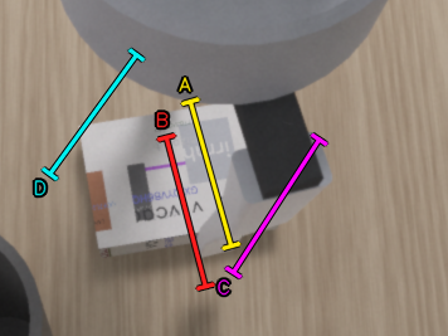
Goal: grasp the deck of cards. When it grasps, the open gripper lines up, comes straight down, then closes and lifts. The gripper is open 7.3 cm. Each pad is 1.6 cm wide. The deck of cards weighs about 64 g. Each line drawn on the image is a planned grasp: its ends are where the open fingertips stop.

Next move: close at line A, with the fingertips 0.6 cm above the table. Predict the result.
It's held firmly, and lifts cleanly.
